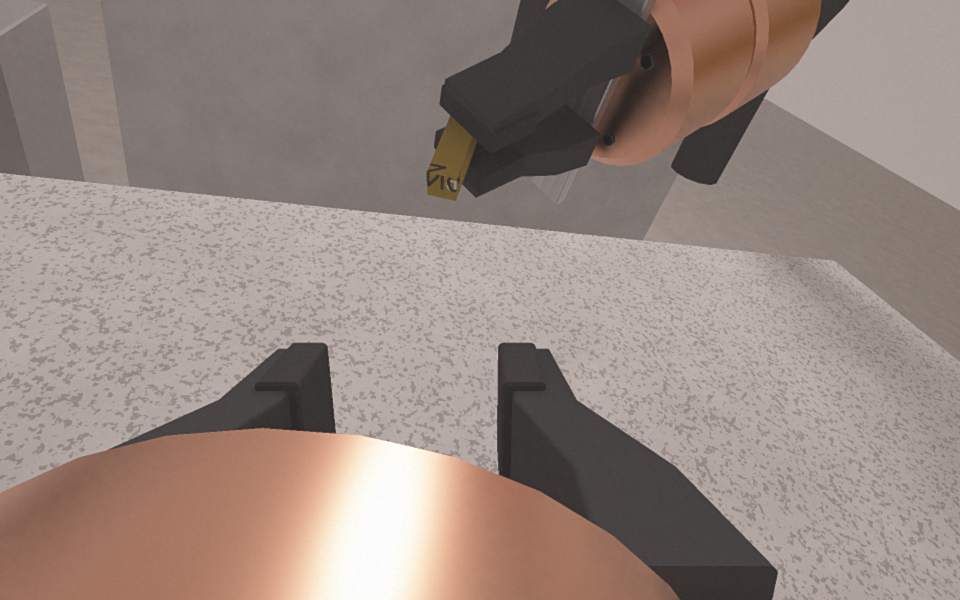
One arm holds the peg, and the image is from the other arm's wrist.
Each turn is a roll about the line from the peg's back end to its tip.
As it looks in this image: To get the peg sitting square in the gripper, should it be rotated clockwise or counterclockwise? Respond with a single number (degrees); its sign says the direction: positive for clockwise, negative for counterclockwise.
6
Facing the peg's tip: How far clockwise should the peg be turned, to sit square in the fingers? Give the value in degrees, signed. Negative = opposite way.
6
